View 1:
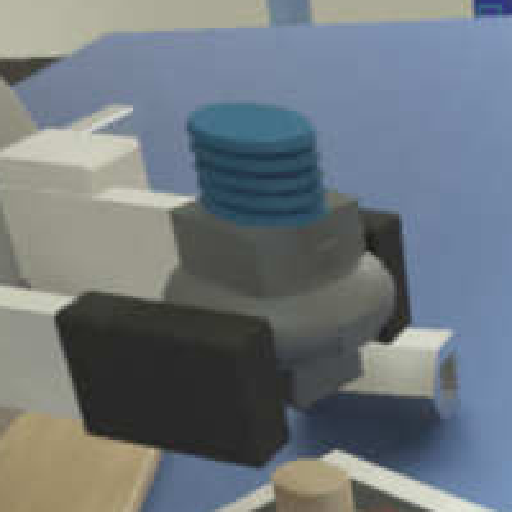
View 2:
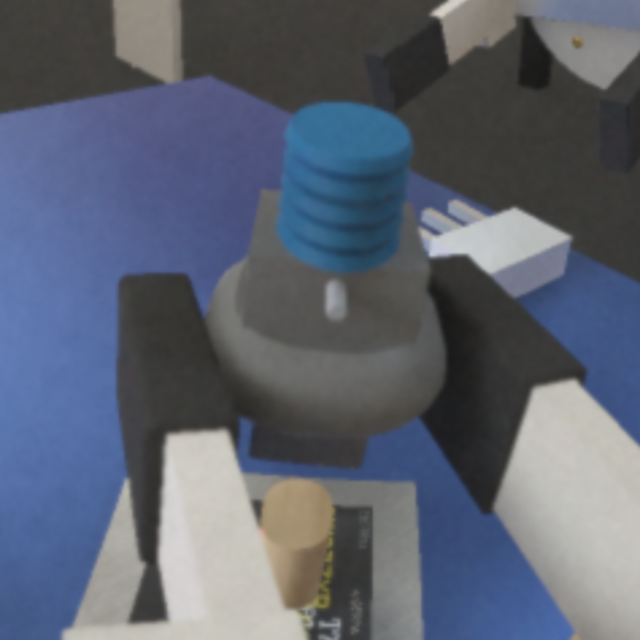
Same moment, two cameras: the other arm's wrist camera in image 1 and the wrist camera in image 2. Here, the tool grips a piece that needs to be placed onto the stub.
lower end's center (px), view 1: (293, 376)
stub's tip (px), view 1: (309, 476)
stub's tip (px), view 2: (297, 512)
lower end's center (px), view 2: (308, 422)
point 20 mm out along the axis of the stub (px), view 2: (308, 421)
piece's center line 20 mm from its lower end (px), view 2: (327, 302)
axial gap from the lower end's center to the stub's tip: 19.7 mm
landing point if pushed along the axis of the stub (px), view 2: (296, 511)
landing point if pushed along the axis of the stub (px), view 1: (310, 476)
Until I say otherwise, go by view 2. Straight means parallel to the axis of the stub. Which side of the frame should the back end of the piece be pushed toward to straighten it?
Left
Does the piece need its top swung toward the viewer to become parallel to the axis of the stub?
yes
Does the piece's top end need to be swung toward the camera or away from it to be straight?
The top end needs to be swung toward the camera.
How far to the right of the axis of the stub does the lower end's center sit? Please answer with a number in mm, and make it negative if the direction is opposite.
-0.1
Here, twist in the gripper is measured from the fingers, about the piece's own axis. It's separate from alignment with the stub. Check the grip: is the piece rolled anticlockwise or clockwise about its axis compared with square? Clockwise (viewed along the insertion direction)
clockwise
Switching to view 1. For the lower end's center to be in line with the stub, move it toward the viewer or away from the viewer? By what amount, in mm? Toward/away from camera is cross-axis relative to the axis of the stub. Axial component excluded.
0.1 mm away
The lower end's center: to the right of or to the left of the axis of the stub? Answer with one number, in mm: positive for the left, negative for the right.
-0.2
